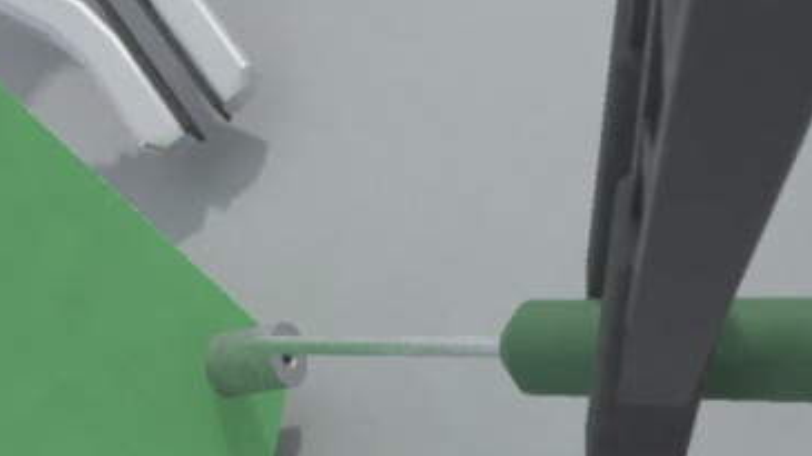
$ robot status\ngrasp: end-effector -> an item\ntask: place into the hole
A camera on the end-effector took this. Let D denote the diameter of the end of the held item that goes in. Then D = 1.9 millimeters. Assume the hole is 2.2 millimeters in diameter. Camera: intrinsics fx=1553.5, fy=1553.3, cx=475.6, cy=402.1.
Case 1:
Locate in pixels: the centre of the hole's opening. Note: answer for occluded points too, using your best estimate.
(289, 354)
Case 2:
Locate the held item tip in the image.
(241, 344)
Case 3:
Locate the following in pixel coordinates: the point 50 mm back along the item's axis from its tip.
(711, 349)
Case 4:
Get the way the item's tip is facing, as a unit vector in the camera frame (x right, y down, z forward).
[-0.85, -0.03, 0.52]
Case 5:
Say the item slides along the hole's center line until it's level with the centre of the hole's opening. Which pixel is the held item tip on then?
(221, 348)
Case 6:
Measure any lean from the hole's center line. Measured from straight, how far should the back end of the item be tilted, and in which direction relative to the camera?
6°, away from the camera
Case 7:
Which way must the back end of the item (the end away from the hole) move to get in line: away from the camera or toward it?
Away from the camera
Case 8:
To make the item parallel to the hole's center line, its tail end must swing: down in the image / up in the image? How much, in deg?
up, 8 deg
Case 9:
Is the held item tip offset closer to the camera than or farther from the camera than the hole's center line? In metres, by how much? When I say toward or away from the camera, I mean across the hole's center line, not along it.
closer, 0.0121 m
